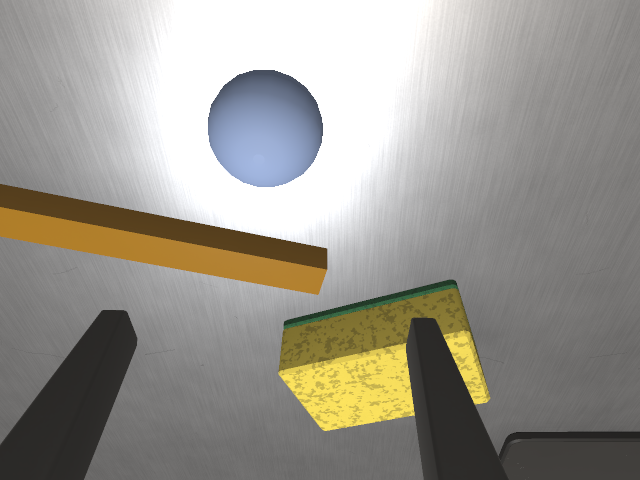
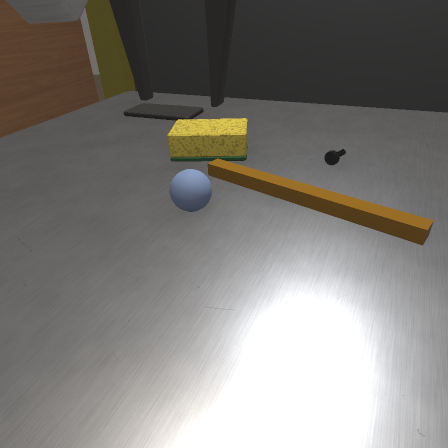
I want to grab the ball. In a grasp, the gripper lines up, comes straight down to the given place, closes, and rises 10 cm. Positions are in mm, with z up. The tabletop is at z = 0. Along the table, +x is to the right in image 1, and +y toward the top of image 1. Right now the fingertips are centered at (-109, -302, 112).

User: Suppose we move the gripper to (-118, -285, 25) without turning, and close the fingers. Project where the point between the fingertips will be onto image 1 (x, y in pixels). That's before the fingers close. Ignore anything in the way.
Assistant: (266, 124)

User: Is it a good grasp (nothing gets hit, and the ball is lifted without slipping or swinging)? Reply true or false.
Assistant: true

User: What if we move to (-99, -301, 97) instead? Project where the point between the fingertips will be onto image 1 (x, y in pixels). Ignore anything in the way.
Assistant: (308, 287)

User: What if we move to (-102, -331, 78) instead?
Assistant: (303, 306)
